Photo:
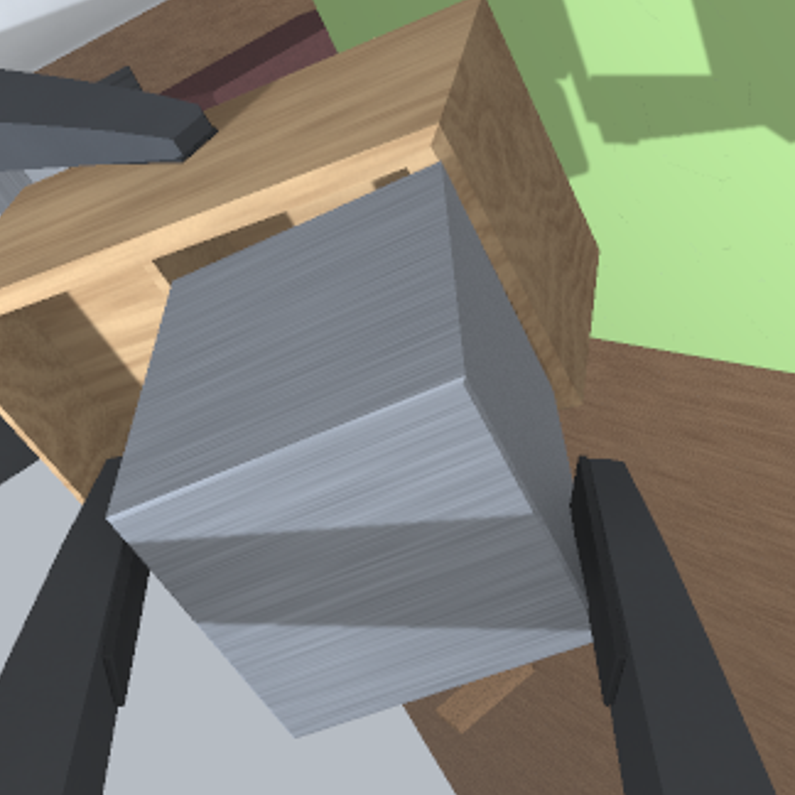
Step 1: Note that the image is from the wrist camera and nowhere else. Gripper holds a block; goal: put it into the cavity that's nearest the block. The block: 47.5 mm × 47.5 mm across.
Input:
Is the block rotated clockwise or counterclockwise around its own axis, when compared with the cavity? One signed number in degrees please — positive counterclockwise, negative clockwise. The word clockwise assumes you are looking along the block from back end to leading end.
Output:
-1.4
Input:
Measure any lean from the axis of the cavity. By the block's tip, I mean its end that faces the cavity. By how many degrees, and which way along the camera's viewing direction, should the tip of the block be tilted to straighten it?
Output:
9.4° toward the camera
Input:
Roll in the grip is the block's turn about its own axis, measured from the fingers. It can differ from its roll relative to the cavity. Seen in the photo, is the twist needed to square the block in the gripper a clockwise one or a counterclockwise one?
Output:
It's a clockwise twist.
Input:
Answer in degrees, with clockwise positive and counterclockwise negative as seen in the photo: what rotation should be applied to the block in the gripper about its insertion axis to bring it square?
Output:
+26.8°
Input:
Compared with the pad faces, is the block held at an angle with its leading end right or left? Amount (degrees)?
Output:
0.0°
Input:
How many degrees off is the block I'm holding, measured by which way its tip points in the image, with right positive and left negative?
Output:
-9.6°
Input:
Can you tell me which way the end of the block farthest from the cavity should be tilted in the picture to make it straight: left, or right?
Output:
Left
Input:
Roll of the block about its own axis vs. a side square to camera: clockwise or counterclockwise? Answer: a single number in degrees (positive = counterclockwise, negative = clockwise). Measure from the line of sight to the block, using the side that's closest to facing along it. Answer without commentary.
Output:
+26.6
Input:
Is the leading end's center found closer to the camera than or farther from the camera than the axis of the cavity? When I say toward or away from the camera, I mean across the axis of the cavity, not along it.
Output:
Closer
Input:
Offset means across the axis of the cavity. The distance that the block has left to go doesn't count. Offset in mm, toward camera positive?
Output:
6 mm
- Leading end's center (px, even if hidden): (370, 336)
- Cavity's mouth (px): (345, 332)
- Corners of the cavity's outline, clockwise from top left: (151, 260), (406, 167), (534, 402), (297, 461)
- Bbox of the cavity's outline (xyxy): [151, 167, 534, 461]
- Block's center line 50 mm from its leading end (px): (369, 540)
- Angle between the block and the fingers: 5.6°
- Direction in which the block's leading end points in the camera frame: [-0.02, -0.60, 0.80]
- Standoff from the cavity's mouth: 6 mm
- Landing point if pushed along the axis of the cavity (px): (377, 315)
